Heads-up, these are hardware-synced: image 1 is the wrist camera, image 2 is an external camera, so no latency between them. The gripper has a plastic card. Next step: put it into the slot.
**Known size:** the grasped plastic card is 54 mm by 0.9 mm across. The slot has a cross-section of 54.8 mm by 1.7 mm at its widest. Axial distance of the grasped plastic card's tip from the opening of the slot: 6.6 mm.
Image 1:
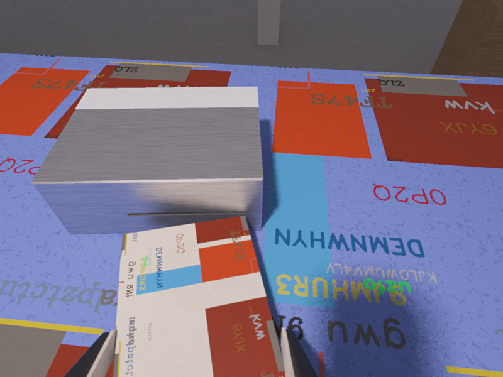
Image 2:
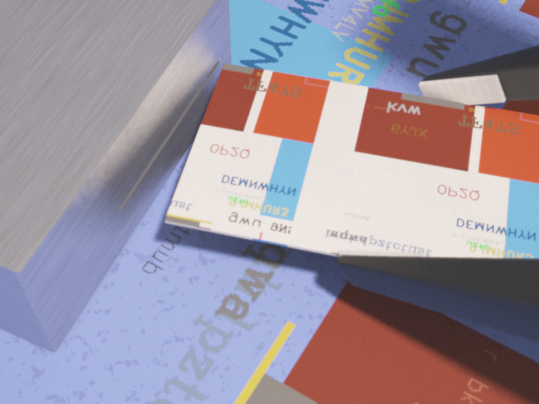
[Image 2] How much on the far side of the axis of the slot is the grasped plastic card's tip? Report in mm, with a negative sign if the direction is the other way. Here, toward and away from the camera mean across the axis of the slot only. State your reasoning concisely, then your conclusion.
Image 2: tip at (196, 136), slot at (173, 129)
Image 1: tip at (185, 224), slot at (187, 213)
Let g be the gap along the axis, d the offset away from image 2's camera, and s the offset downward in image 2
s ≈ -0.1 mm
In image 2 it looks 6.1 mm out along the axis: 0.93 g + 0.36 d = 6.1
In image 1 it looks 0.0 mm across the axis (right is positive): 0.75 d - 0.66 s = 0.0
Solving: g = 6.6 mm, d = -0.1 mm
Answer: -0.1
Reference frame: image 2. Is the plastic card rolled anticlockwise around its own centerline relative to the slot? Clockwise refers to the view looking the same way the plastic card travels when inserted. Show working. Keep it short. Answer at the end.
Across its tip, its midline runs from (166, 216) to (222, 67)
Matched to the slot, that would run from (166, 218) to (222, 65)
So it's rolled about 2° clockwise
Answer: No
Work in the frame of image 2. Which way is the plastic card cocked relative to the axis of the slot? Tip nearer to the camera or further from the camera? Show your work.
If it were straight, the plastic card would be seen about 71° from end-on
It's seen about 77° from end-on
Its back end leans 77 - 71 = 6° further from the camera, so its tip points nearer to the camera
Answer: Nearer
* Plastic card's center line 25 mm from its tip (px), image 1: (190, 275)
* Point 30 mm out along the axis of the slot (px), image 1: (178, 273)
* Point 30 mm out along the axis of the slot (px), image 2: (281, 168)
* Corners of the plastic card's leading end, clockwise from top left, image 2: (222, 66), (222, 68), (166, 218), (165, 215)
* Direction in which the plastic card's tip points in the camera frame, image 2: [-0.97, -0.18, 0.13]
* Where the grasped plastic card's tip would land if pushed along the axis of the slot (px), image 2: (173, 128)
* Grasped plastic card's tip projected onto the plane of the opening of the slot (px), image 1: (187, 213)
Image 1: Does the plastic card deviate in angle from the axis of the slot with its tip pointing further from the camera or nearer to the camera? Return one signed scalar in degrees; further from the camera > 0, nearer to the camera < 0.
3
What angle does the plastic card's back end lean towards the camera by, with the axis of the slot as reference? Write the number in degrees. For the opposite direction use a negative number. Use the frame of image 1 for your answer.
3
